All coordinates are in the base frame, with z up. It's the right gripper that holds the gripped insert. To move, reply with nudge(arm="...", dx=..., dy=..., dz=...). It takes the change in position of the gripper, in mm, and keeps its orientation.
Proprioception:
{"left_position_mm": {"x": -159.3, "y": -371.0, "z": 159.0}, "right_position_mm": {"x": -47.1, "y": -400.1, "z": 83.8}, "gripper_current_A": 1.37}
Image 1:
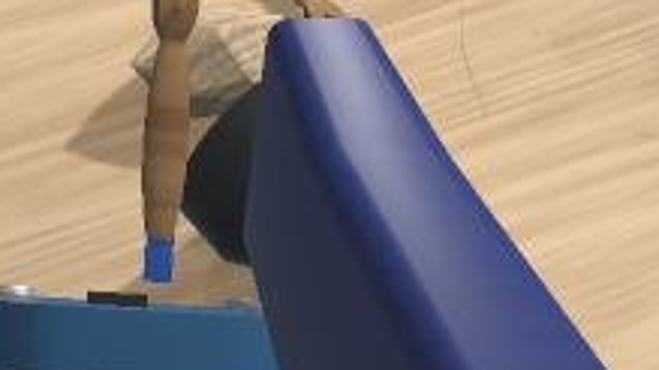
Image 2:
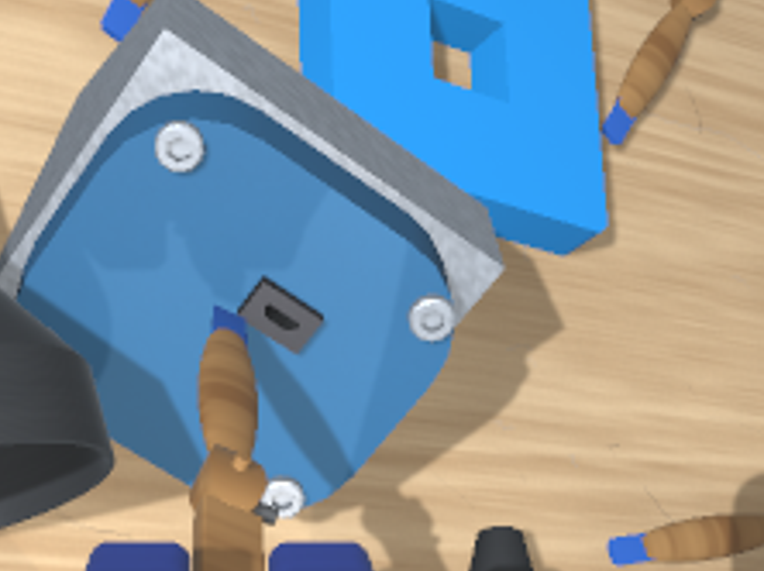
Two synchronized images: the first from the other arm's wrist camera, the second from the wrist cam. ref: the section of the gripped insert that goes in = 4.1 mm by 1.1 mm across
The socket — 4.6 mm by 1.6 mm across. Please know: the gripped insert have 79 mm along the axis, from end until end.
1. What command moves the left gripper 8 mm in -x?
nudge(arm="left", dx=-8.0, dy=0.0, dz=0.0)
